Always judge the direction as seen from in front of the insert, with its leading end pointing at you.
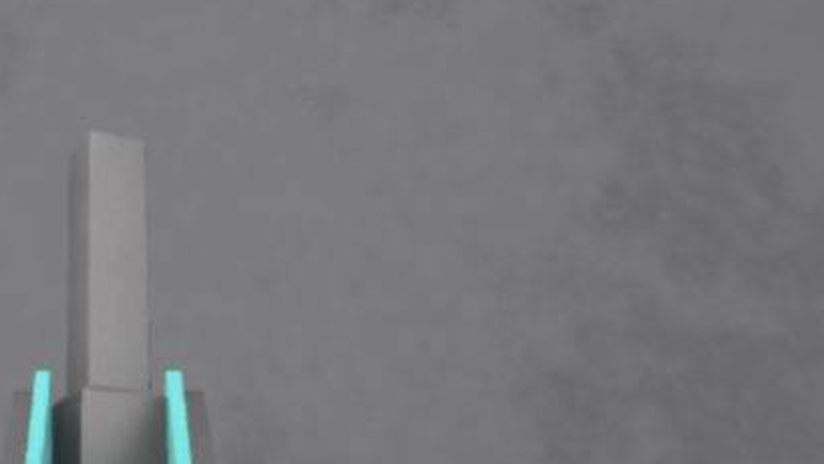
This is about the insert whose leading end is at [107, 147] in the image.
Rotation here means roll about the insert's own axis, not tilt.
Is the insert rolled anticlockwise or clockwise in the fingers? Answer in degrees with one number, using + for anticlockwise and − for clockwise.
23

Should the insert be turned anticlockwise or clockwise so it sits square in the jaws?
Clockwise
